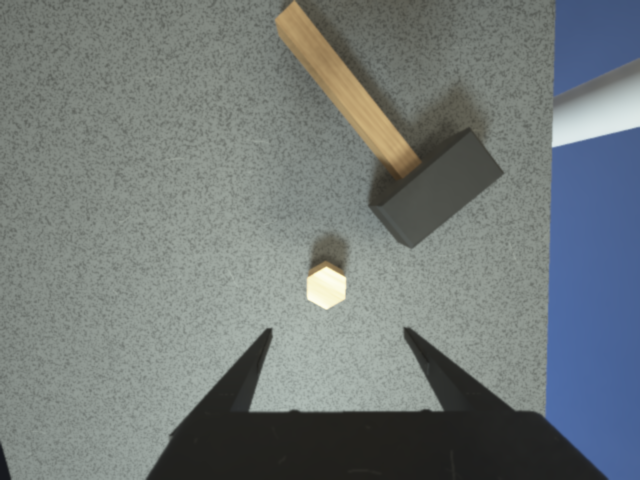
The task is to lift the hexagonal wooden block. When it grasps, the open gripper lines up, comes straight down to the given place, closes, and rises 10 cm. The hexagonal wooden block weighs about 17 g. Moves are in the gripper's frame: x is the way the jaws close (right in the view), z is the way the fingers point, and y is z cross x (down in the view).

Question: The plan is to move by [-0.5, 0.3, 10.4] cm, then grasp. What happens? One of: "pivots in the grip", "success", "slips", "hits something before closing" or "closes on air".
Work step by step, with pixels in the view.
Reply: Open fingertips: [285, 284] and [365, 284]
Their height above the table: 1.6 cm
Way in: clear.
The fingers overlap it by 1.1 cm from their tips.
Width at the pads: 3.4 cm
Once gripped, the pads press on it head-on.
Weight: about 17 g
Center of mass: [326, 283], 0.0 cm horizontally from the middle of where it's gripped
The pads can hold that.
Answer: success

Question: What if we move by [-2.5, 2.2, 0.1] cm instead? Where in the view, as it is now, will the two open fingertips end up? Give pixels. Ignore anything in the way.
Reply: [232, 366] and [359, 365]

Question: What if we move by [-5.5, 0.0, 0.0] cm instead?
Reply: [179, 332] and [310, 332]

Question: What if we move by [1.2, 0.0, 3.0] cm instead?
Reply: [297, 312] and [407, 311]

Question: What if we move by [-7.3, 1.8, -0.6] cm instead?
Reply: [144, 367] and [277, 366]
